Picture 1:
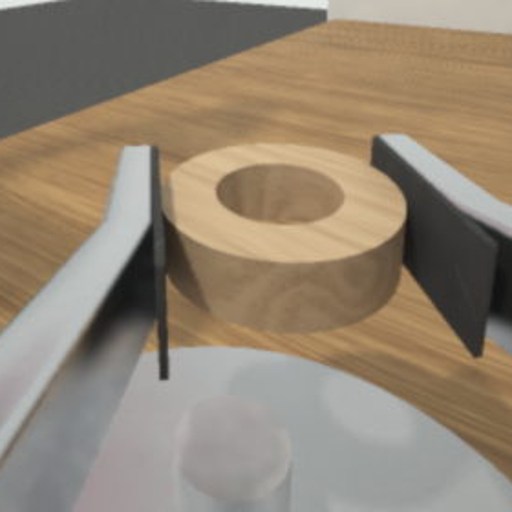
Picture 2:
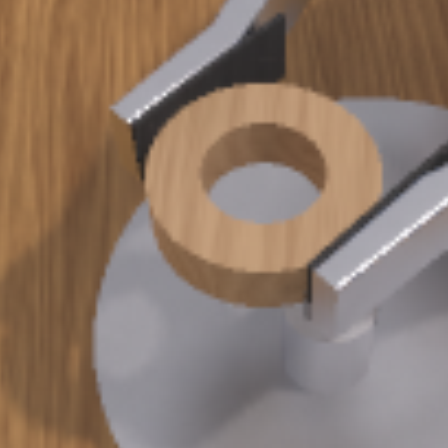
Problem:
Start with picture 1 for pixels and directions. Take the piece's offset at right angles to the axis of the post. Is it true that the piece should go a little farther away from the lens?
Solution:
No

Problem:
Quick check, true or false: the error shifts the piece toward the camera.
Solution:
False

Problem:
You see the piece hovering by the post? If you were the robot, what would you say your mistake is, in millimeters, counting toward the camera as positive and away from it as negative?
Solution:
-11.3 mm

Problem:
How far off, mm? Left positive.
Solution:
-8.0 mm

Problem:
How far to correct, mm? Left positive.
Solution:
8.0 mm
